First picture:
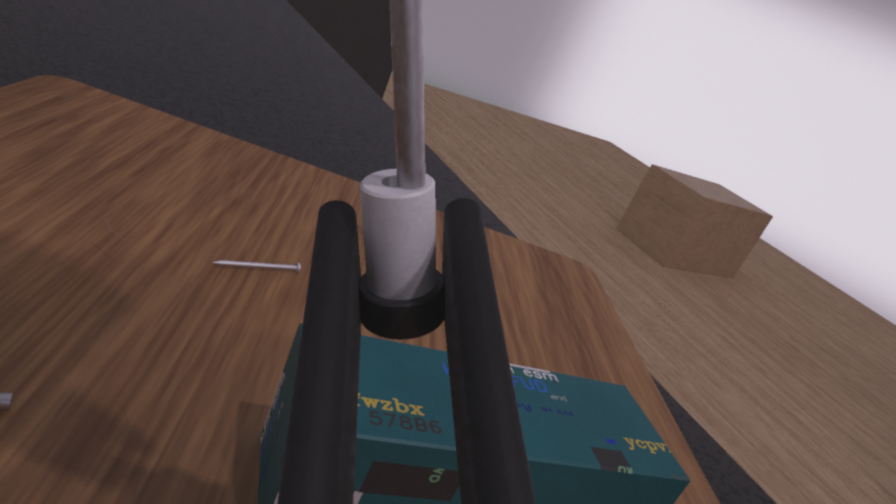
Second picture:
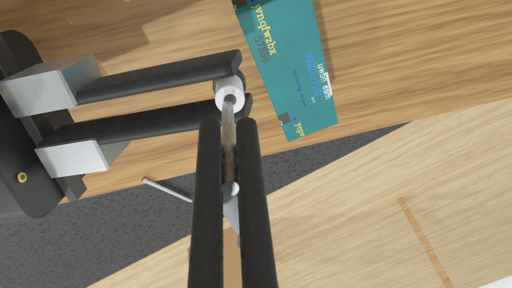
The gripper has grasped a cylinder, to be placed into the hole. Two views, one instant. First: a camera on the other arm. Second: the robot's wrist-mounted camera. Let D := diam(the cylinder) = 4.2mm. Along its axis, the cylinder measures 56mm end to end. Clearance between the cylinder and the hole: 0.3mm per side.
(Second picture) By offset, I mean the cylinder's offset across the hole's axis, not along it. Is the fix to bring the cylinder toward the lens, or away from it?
Toward the lens, 2.3 mm.
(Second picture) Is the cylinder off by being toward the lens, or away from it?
Away from the lens, 2.3 mm.
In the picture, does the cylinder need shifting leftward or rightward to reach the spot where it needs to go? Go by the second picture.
It needs shifting rightward.
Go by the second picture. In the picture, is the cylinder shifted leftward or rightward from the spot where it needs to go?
It's shifted leftward.
